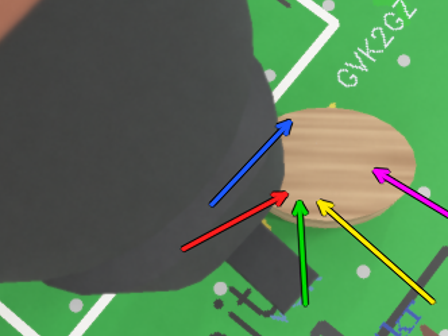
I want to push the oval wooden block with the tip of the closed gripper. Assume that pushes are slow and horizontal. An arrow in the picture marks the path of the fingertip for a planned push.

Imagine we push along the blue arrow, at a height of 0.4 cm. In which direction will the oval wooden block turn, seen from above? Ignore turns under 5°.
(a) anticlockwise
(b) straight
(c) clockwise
c
